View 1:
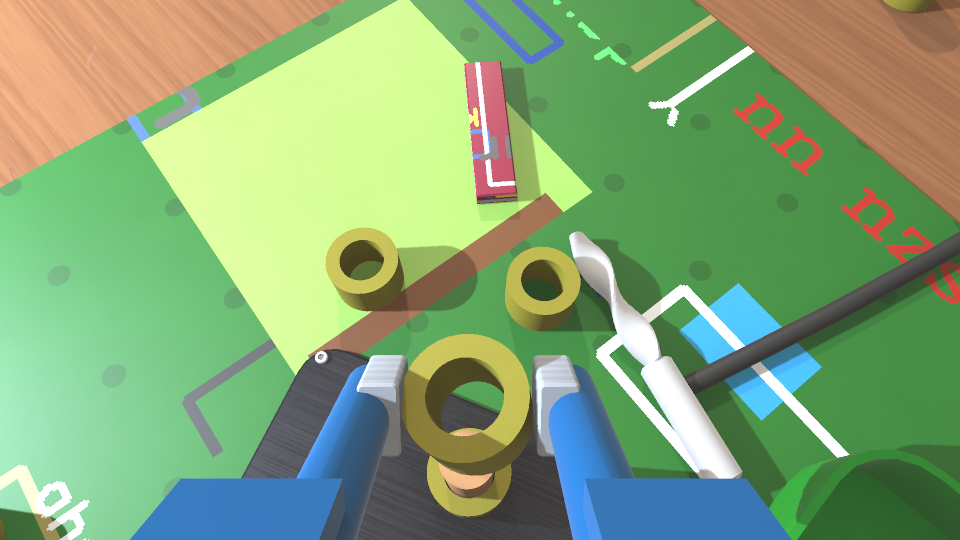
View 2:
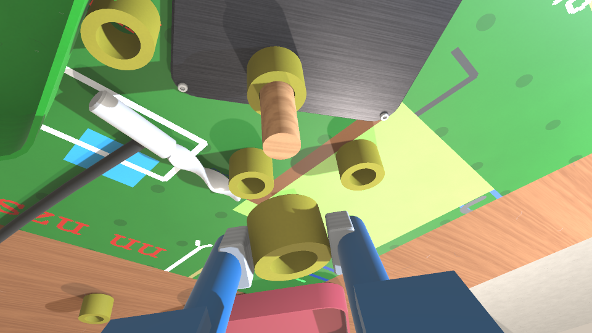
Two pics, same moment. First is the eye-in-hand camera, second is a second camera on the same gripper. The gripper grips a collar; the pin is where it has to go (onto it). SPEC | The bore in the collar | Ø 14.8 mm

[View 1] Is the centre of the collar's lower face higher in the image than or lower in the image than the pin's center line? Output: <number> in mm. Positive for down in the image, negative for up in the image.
-5.9
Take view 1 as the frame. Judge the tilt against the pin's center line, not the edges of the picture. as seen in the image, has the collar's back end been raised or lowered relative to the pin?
it's been raised.
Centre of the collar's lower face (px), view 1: (476, 415)
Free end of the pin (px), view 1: (467, 459)
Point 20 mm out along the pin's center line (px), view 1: (465, 448)
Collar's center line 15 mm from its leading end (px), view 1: (466, 398)
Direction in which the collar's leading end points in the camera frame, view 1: [0.12, 0.42, 0.90]
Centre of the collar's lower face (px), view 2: (282, 215)
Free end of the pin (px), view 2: (281, 146)
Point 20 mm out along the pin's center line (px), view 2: (286, 191)
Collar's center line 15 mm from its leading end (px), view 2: (292, 256)
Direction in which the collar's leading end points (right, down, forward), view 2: [-0.22, -0.76, 0.61]
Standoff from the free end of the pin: 25.4 mm
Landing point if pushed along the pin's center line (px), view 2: (278, 158)
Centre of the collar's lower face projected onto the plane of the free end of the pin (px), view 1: (476, 434)
